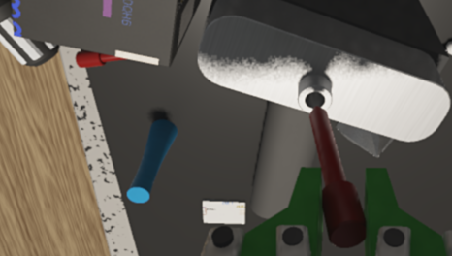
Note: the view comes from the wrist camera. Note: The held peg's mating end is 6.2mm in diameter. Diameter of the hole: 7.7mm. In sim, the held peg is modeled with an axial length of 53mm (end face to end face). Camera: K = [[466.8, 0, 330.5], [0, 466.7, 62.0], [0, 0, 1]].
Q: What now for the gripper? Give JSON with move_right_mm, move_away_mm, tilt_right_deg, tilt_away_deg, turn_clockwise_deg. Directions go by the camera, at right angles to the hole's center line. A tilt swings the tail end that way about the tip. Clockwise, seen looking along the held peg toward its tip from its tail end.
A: {"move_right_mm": -0.5, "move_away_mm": 3.1, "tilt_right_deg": -7, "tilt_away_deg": 0, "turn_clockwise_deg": 0}
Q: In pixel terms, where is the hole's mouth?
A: (315, 100)
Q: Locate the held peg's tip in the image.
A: (316, 108)
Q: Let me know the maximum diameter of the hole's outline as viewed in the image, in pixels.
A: 21 px
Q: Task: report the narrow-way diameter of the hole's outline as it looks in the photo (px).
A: 17 px
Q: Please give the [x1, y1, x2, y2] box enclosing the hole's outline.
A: [304, 91, 325, 108]
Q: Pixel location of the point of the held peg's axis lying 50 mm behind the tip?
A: (346, 225)
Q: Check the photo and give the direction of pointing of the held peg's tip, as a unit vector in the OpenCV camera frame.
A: [-0.18, -0.51, 0.84]
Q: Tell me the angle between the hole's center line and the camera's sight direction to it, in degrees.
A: 36°
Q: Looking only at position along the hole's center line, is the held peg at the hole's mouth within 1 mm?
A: no
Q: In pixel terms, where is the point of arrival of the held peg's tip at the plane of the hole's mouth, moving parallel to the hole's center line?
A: (316, 93)
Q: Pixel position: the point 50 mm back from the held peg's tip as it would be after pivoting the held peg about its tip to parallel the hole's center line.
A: (321, 227)
